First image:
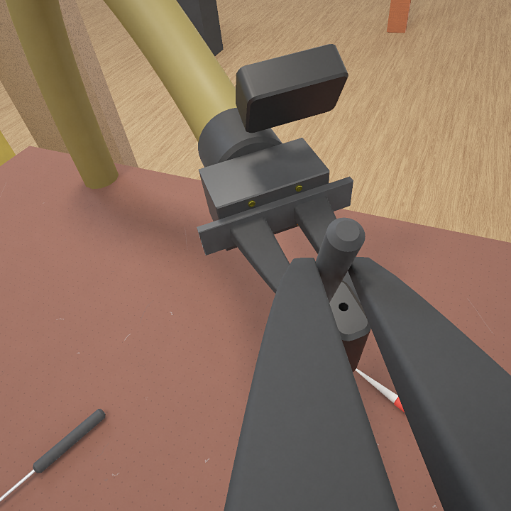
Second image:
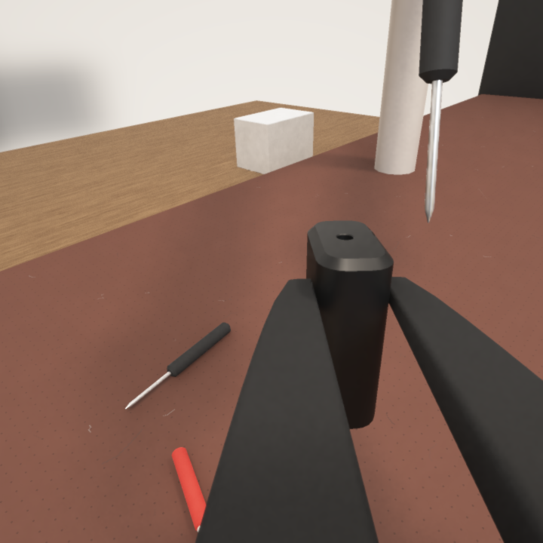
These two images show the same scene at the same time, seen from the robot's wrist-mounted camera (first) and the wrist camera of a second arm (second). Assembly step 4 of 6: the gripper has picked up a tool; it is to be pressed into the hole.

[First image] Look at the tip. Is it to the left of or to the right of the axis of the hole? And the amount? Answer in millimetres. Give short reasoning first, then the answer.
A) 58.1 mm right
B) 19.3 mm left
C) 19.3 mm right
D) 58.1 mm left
Tip at (302,329), hole at (343,306)
Gap along the axis ≈ 2.3 mm
Pushed straight in, it lands at (302,331)
Its miss has a component of 37.8 px left
Scale that way ≈ 1.96 px/mm
Offset = 37.8 / 1.96 = 19.3 mm
So: B
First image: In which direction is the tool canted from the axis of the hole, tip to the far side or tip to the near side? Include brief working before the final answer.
Tip at (302,329)
50 mm back along its center line: (316,298)
If it were straight, that would be at (304,275)
The difference has a component of 19.4 px to the near side
At about 2.16 px/mm, that's 19.4 / 2.16 = 9.0 mm
Its rear end leans asin(9.0 / 50) = 10° that way, so its tip points to the far side
So: Far side
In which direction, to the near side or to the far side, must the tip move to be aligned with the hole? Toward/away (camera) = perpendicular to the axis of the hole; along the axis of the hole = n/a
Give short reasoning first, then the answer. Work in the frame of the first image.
The first image: tip at (302,329), hole at (343,306)
The second image: tip at (428,222), hole at (345,236)
Let g be the gap along the axis, d the offset away from the first image's camera, and s the offset to the right in the first image
s ≈ -19.2 mm
In the first image it looks -16.1 mm out along the axis: 0.5 g + 0.86 d + 0.08 s = -16.1
In the second image it looks 5.6 mm out along the axis: 0.94 g - 0.32 d + 0.12 s = 5.6
Solving: g = 2.2 mm, d = -18.2 mm
So: Far side
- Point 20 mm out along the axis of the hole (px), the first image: (347,286)
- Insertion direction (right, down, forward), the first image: [0.07, 0.59, 0.80]
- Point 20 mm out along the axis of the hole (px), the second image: (349,168)
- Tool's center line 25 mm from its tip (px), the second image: (433,136)
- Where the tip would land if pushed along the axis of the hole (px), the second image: (427,230)
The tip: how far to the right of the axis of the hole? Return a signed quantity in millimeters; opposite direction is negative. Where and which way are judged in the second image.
23.4
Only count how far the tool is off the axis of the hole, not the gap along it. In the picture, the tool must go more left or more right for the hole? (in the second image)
More left
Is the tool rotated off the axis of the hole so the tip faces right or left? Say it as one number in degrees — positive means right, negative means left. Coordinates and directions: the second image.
4
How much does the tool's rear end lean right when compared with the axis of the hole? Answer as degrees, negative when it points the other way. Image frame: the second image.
-4
